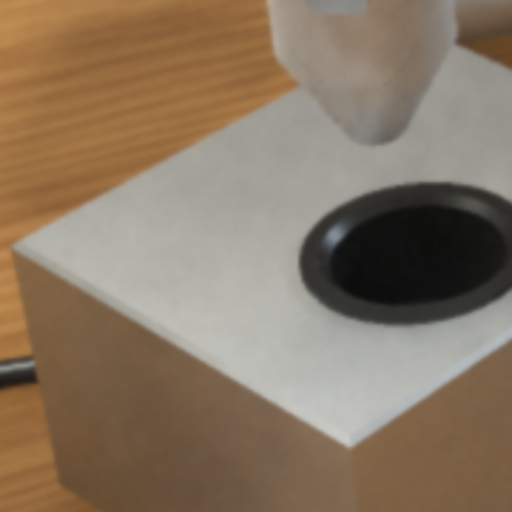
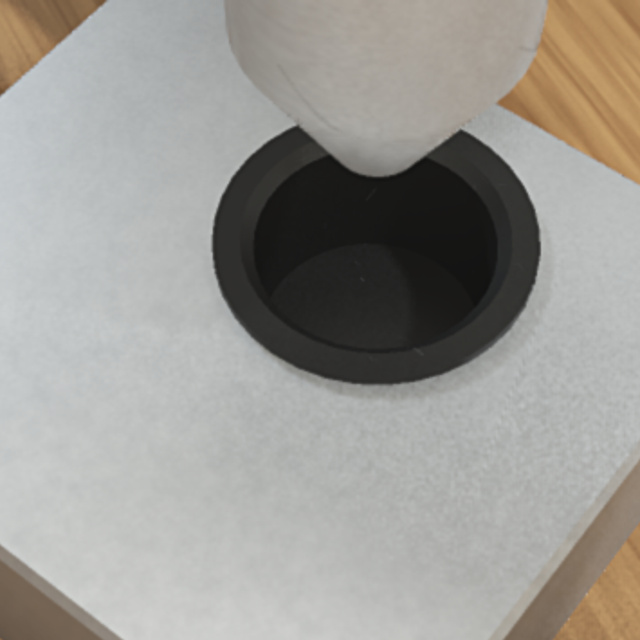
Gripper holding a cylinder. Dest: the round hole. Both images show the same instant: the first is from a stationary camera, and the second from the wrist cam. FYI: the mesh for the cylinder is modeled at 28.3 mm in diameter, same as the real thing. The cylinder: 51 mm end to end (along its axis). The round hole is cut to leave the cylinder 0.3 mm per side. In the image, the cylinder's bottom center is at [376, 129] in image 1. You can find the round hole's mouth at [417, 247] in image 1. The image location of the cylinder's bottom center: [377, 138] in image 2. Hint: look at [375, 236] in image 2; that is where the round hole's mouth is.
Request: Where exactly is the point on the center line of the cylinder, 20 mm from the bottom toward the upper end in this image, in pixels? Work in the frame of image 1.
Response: [363, 21]

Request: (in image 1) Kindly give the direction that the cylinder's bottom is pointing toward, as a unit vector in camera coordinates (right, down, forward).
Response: [0.02, 0.86, 0.51]

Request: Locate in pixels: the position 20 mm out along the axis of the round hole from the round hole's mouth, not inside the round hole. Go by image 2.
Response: [382, 120]

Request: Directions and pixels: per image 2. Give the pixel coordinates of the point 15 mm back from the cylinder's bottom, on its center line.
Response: [382, 27]

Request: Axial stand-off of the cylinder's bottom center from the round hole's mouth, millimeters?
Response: 23 mm

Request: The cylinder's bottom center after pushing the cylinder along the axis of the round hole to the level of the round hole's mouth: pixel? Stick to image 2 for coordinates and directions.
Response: [370, 269]

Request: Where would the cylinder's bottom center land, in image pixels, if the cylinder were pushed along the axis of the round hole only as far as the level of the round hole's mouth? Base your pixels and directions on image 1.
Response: [390, 245]

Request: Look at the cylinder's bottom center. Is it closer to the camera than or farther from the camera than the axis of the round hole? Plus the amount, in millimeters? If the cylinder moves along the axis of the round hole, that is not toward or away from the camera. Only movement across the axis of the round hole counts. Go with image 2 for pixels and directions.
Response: Closer, 5 mm

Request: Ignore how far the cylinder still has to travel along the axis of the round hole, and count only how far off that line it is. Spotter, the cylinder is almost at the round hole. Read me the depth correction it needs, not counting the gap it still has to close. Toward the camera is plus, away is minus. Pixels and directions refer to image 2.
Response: -5 mm

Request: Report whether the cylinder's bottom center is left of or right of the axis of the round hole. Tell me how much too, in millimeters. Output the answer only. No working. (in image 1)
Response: Left, 4 mm

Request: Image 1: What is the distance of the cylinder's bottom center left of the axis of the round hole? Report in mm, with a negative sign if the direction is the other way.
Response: 4
